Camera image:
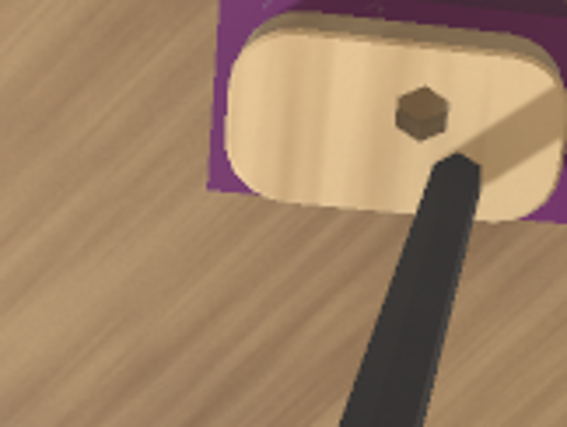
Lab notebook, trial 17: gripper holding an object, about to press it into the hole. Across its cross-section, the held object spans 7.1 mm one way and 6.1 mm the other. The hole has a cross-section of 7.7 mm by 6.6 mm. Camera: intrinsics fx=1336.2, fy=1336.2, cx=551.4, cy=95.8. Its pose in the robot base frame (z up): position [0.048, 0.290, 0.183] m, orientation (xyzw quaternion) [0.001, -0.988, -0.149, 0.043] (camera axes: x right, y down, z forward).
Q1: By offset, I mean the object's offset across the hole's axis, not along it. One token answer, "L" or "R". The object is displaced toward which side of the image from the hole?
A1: R
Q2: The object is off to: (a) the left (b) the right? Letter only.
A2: b
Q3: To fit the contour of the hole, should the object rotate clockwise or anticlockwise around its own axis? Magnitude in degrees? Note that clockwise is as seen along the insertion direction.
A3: clockwise, 5.6 deg
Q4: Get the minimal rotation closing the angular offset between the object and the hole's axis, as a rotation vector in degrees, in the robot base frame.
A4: [-1, -7, 0]
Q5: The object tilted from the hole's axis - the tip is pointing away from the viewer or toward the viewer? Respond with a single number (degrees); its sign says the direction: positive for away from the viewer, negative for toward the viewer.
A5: +1.3
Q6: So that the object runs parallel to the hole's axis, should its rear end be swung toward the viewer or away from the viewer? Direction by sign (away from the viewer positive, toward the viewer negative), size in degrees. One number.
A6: +1.3
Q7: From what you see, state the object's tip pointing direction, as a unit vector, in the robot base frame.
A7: [-0.12, 0.02, -0.99]
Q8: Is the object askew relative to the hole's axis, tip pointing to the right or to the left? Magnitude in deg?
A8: right, 6.7 deg
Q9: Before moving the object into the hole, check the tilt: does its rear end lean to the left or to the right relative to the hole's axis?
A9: left
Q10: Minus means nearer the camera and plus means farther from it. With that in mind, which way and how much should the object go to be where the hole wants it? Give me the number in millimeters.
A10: -8.4 mm
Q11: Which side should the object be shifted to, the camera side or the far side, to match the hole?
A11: The camera side, 8.4 mm.
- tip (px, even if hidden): (457, 176)
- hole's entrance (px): (422, 114)
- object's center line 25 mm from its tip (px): (435, 251)
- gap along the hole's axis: 0.5 mm
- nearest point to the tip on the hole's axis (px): (422, 115)
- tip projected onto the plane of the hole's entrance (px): (457, 175)
